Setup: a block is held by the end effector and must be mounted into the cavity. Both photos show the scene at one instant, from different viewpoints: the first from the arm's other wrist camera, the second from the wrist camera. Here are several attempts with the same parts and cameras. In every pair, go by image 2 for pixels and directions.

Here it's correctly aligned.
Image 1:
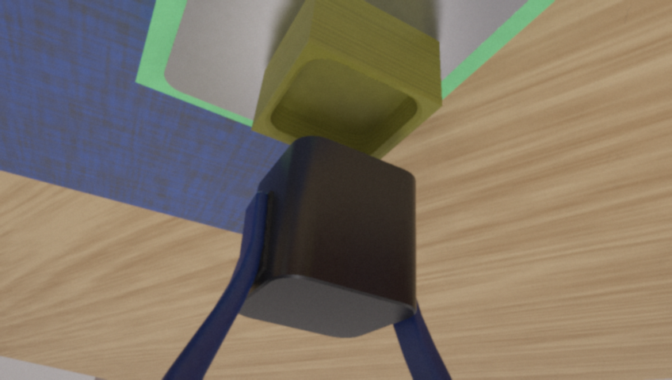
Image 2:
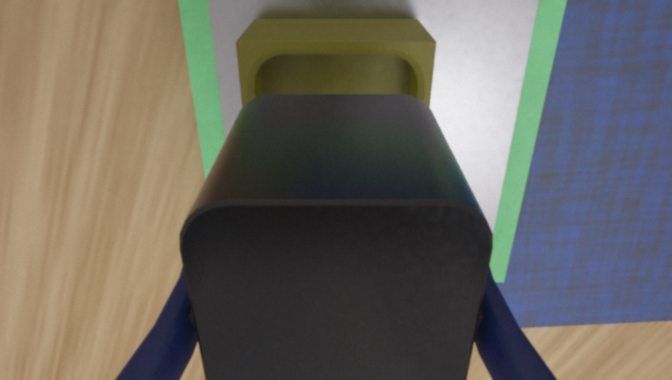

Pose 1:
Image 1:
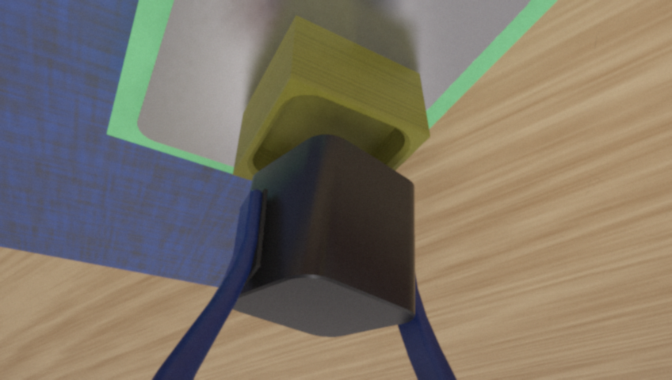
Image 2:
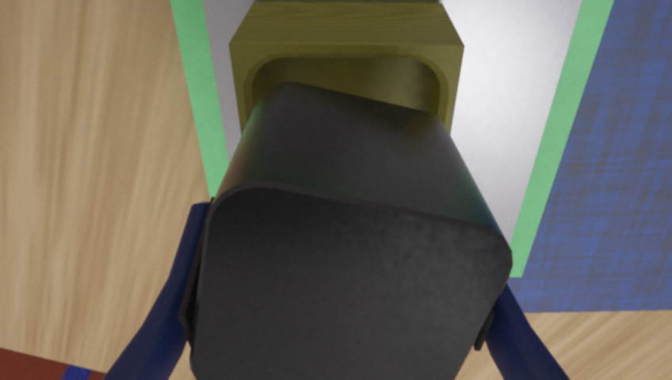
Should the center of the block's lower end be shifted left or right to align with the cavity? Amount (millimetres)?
right, 1 mm

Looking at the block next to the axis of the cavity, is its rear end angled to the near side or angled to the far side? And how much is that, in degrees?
near side, 7 degrees

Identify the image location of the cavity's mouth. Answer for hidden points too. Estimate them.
(345, 146)

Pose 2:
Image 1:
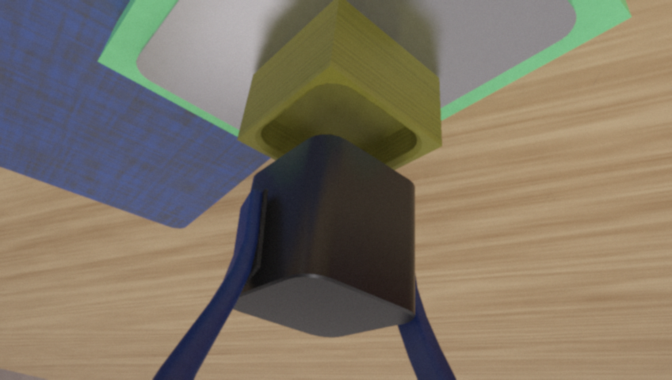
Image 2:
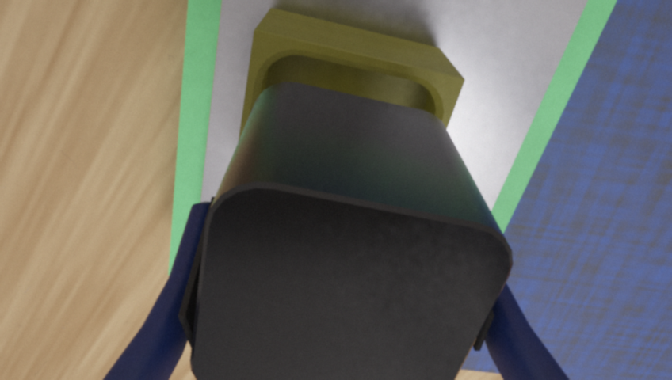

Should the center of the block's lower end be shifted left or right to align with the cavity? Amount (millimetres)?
0 mm

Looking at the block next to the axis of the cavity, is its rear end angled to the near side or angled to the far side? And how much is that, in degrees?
0 degrees

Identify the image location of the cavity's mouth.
(337, 152)
